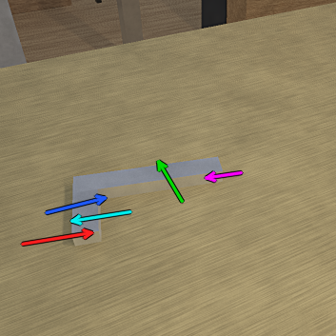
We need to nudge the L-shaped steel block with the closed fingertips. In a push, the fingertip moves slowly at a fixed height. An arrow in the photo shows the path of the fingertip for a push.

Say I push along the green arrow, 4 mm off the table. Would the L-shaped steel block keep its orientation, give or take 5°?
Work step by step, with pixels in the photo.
The push goes from [182, 201] to [158, 161].
In the photo, it goes mostly up.
The center of mass is at [134, 188].
The push's line passes right of the center of mass.
Pushing up, right of the center of mass, turns it counterclockwise.
Answer: No.
